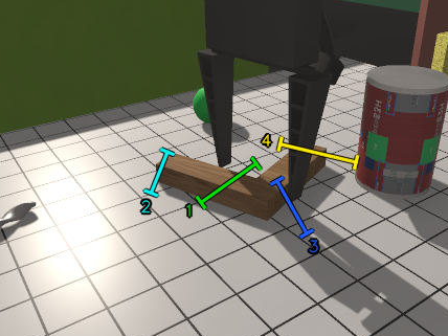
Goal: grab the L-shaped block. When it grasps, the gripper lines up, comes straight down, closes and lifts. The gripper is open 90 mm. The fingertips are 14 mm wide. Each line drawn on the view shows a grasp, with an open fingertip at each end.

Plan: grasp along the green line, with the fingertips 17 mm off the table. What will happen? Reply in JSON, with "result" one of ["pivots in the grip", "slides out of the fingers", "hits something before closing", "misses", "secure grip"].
{"result": "secure grip"}
